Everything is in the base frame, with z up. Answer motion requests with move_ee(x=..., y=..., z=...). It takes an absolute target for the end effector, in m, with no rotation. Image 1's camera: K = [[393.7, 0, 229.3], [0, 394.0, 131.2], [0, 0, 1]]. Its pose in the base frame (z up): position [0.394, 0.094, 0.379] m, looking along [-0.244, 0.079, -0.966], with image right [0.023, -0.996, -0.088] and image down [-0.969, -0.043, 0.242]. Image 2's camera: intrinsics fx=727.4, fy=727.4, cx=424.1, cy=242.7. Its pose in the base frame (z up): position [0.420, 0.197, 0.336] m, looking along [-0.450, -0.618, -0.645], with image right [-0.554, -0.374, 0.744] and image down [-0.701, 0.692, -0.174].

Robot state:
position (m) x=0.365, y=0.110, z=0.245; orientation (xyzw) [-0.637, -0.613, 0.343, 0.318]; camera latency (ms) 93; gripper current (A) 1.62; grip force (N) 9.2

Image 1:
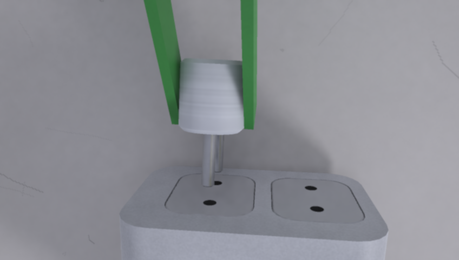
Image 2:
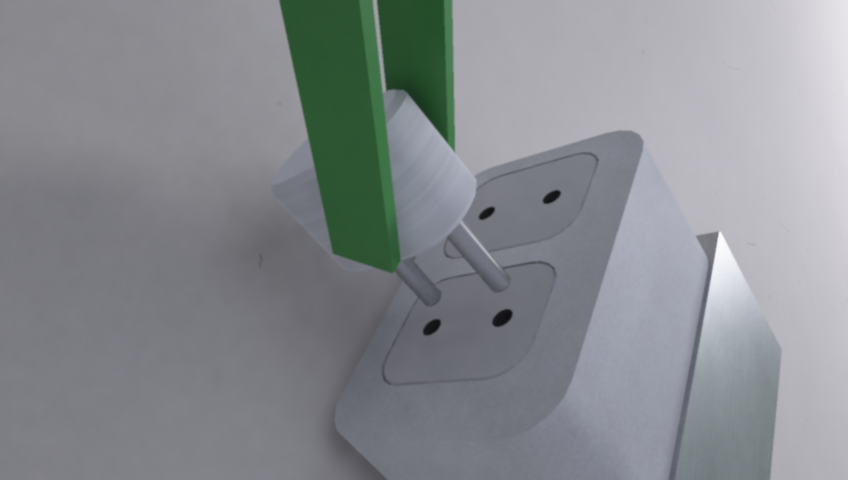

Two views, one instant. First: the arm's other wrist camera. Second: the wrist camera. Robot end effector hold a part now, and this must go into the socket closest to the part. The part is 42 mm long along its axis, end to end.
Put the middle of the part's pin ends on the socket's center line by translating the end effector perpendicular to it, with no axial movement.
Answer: move_ee(x=0.365, y=0.110, z=0.240)
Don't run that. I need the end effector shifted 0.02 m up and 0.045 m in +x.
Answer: move_ee(x=0.410, y=0.110, z=0.265)
